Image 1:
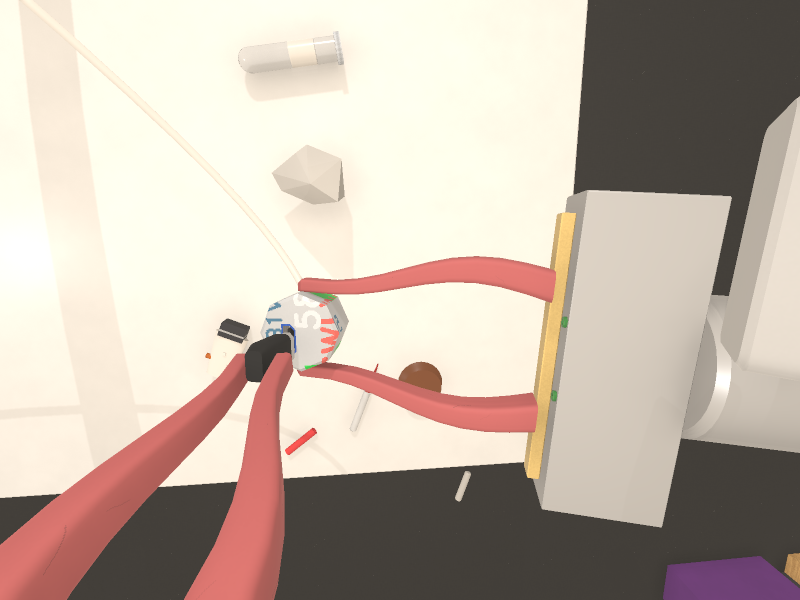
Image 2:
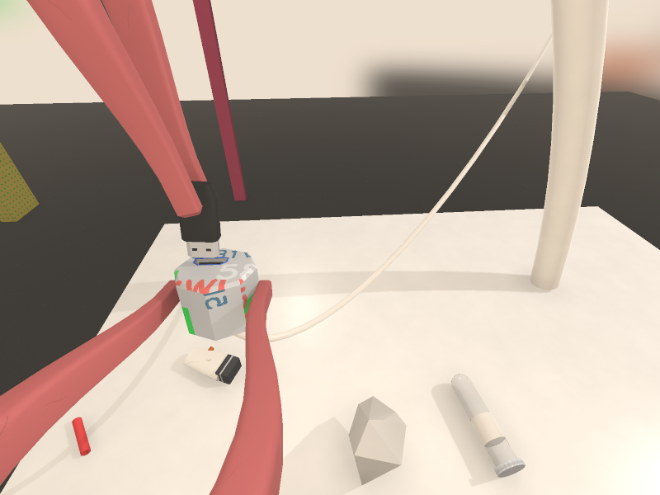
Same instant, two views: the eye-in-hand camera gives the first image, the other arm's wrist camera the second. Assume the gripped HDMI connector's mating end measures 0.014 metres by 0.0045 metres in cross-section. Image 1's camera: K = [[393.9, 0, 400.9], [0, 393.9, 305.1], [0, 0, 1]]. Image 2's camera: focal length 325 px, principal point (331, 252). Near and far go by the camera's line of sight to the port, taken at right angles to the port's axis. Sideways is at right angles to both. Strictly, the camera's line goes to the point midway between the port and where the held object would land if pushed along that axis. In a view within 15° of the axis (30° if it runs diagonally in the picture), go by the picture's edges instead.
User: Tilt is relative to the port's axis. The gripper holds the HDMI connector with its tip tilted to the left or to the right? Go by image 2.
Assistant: The tip is tilted to the left.
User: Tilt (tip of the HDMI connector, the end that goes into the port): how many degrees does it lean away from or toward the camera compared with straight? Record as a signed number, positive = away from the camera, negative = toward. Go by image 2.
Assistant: -3°
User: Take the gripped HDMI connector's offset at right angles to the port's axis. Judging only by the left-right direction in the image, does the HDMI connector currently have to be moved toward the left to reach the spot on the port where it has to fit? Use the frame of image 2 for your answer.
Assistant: No
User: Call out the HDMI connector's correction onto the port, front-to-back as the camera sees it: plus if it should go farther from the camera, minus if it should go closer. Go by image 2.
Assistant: +0.8 mm
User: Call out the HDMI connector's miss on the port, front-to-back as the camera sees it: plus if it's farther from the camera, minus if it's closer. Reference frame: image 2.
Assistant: -0.8 mm
